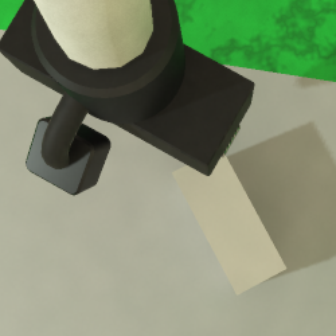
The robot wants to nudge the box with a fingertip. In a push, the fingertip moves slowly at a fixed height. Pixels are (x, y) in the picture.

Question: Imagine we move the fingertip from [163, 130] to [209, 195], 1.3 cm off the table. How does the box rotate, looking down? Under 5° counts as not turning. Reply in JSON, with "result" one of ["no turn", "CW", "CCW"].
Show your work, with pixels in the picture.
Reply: In the picture, it goes mostly down.
The center of mass is at [228, 222].
The push's line passes through the center of mass.
Pushing down, through the center of mass, slides it with almost no turn.
Answer: {"result": "no turn"}
